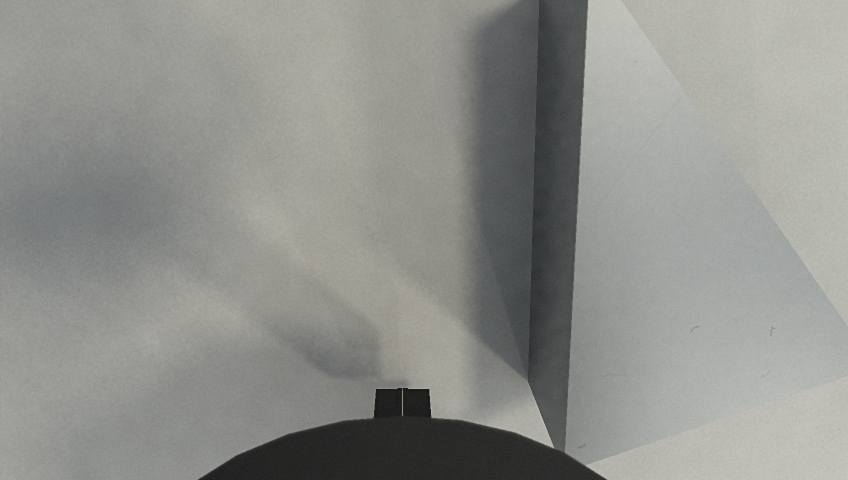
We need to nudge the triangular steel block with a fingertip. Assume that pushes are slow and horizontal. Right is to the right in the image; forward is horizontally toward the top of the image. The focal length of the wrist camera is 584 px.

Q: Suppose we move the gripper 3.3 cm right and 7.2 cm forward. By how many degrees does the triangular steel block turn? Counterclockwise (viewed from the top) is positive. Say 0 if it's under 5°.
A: -16

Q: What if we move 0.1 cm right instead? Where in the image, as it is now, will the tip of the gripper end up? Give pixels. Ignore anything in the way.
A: (408, 413)
